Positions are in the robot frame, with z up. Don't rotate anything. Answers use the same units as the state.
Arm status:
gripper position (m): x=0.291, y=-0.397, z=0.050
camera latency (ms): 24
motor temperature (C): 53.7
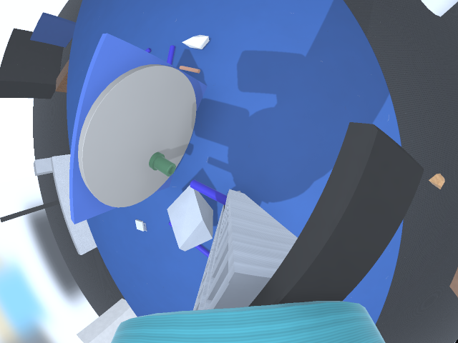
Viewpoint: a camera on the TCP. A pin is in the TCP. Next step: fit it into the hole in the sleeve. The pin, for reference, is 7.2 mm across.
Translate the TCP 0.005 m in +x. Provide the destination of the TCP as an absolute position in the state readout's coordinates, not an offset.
x=0.296, y=-0.397, z=0.050

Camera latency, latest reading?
24 ms
